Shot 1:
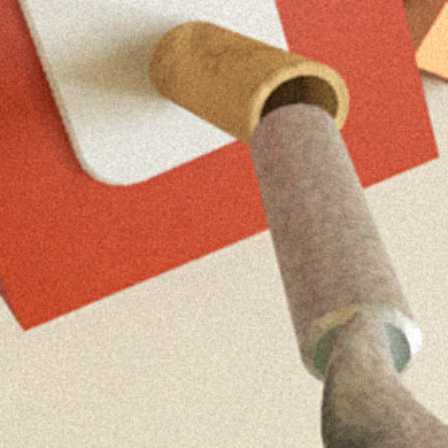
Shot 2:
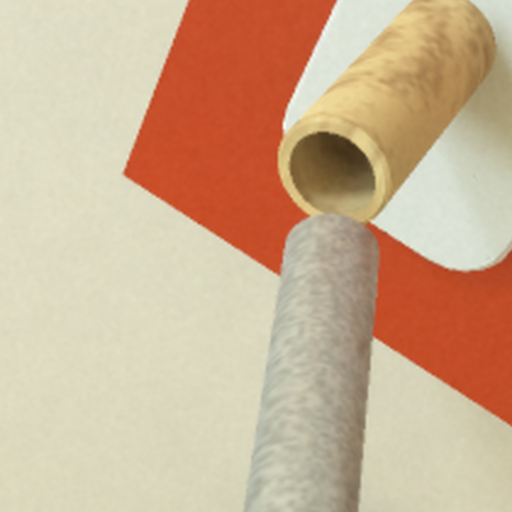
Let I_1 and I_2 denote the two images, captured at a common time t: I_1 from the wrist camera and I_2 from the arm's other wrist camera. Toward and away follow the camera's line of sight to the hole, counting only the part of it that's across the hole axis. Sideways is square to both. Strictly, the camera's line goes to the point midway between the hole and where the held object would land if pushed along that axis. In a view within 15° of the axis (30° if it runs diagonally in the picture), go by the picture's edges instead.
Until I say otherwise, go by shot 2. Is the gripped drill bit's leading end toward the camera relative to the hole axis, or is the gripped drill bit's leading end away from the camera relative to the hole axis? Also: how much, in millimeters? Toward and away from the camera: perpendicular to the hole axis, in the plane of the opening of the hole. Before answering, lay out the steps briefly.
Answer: Shot 2: leading end at (332, 246), hole at (331, 174)
Shot 1: leading end at (292, 137), hole at (298, 112)
Let g be the gap along the axis, d the offset away from shot 2's camera, and s the offset to the right in shot 2
s ≈ 4.5 mm
In shot 2 it looks 5.1 mm out along the axis: 0.6 g + 0.8 d - 0.02 s = 5.1
In shot 1 it looks 1.0 mm out along the axis: 0.51 g - 0.56 d - 0.66 s = 1.0
Solving: g = 8.2 mm, d = 0.4 mm
Answer: 0.4 mm away
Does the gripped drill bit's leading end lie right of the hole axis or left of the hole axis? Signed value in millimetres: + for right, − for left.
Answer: 4.5
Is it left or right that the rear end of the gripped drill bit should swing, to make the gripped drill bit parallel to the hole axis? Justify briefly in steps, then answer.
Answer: Leading end at (332, 246)
30 mm back along its center line: (305, 470)
If it were straight, that would be at (188, 426)
The difference has a component of 117.5 px right
At about 12.15 px/mm, that's 117.5 / 12.15 = 9.7 mm
Its rear end leans asin(9.7 / 30) = 19° that way, so its leading end points left
Answer: Left
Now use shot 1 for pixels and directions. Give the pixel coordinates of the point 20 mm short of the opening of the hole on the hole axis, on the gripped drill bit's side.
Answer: (390, 156)
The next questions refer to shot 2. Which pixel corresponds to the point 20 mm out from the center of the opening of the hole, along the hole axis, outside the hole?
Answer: (244, 276)
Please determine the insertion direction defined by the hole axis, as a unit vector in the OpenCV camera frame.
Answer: [0.41, -0.57, 0.71]
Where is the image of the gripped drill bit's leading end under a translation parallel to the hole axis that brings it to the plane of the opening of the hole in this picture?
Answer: (364, 206)
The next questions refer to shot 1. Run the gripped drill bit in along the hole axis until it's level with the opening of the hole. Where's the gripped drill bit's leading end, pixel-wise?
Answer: (260, 121)
